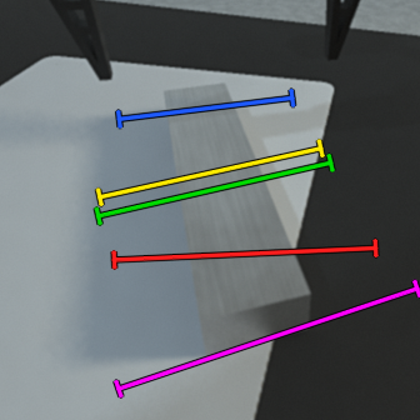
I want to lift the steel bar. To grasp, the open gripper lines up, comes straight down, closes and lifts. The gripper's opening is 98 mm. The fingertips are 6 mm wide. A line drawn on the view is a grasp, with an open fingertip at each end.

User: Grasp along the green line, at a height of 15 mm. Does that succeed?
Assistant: Yes
